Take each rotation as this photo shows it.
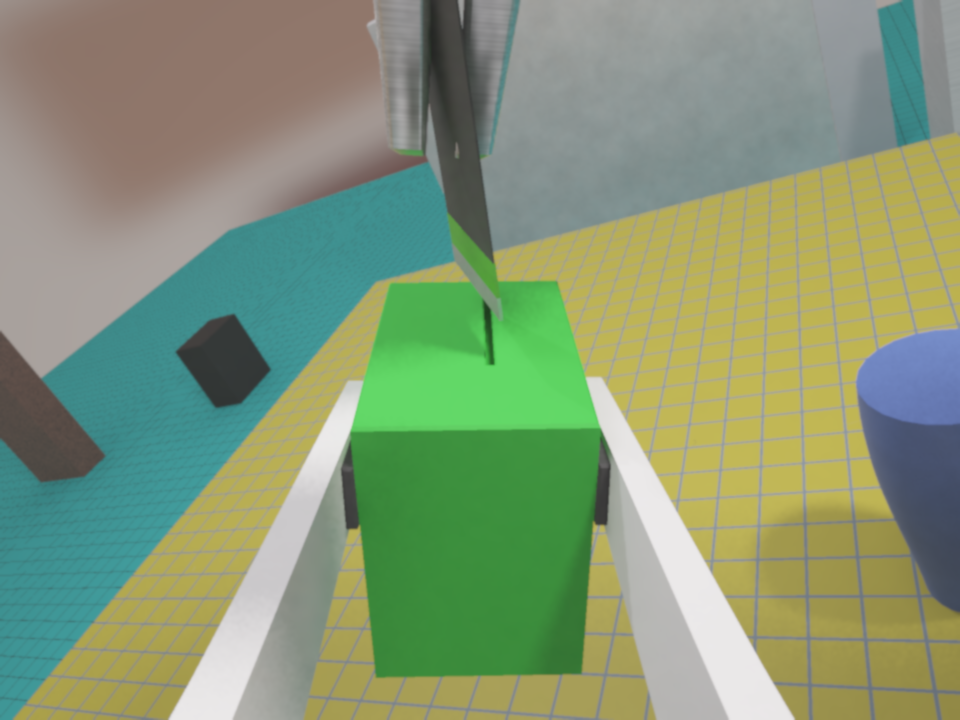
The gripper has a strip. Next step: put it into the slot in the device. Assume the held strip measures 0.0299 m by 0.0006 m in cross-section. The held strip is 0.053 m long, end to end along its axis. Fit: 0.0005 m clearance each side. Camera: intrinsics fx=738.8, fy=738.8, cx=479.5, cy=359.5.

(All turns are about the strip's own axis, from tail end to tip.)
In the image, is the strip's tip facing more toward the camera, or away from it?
away

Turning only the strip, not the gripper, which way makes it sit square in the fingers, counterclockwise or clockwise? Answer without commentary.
clockwise

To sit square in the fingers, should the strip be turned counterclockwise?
no
